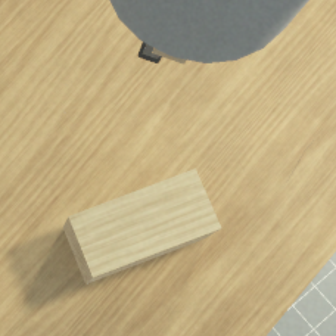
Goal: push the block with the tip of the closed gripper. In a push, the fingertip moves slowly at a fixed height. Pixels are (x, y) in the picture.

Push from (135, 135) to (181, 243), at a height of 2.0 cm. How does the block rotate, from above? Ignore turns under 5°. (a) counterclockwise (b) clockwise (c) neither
b
